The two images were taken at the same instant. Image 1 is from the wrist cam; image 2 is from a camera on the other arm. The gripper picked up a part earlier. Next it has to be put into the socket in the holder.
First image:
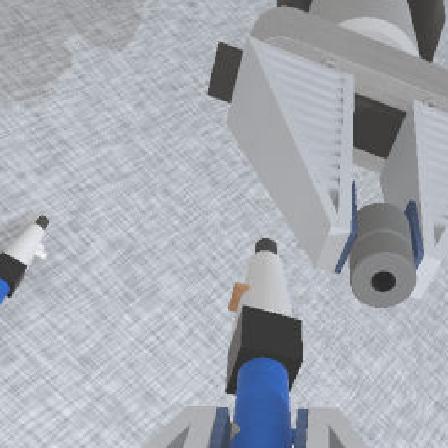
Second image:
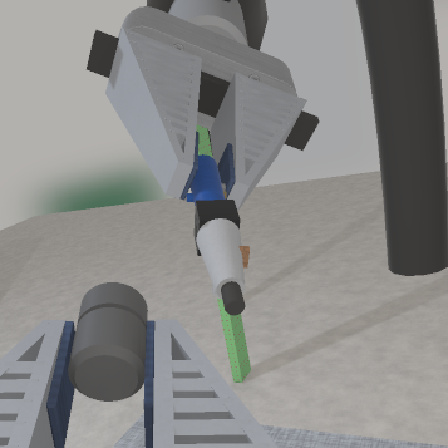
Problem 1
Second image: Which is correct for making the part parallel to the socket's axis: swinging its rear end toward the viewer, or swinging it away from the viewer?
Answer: Away
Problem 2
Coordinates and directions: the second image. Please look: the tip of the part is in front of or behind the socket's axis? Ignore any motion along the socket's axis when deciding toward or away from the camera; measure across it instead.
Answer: Behind
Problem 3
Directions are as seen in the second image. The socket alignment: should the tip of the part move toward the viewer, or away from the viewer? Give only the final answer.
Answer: Toward
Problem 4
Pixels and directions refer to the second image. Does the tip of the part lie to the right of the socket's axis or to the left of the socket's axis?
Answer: Right
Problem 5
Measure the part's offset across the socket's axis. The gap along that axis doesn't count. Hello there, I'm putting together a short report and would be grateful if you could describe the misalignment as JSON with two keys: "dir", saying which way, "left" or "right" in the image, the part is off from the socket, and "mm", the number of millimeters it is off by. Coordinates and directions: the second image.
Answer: {"dir": "right", "mm": 29}
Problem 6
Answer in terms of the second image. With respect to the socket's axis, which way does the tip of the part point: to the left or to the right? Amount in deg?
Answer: 2 deg right
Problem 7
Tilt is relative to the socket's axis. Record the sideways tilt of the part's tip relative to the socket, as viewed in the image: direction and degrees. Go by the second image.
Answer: Right, 2°
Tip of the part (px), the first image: (266, 246)
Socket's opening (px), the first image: (383, 281)
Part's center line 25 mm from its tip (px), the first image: (264, 312)
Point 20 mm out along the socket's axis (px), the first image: (387, 336)
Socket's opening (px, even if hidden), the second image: (114, 309)
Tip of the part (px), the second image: (235, 308)
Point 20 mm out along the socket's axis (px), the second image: (119, 265)
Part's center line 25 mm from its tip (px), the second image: (221, 252)
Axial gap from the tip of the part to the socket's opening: 0 mm
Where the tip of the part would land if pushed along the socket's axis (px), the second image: (235, 309)
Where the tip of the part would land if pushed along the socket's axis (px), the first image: (266, 246)
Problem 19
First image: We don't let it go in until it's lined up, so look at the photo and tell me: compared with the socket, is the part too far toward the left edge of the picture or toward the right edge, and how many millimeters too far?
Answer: Toward the left edge, 27 mm
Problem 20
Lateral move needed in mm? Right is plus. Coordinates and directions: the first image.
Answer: 27 mm
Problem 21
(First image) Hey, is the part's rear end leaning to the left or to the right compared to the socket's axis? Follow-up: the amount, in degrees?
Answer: 3 deg right
